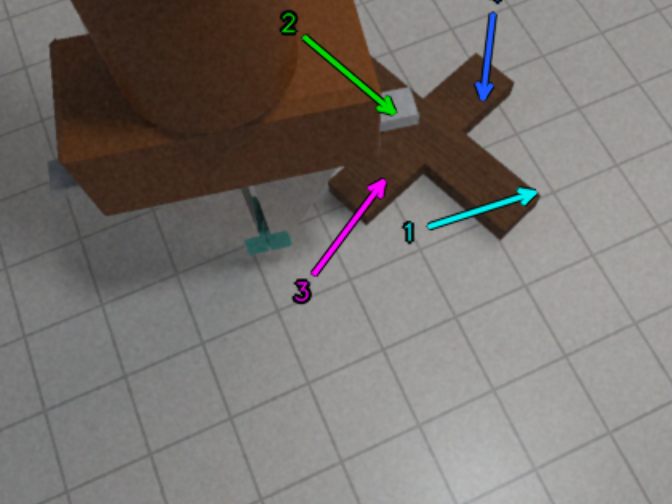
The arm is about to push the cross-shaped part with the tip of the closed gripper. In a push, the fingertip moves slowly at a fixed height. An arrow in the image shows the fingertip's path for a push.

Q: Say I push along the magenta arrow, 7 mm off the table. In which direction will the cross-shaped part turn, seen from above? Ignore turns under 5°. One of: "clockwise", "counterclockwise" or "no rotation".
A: no rotation
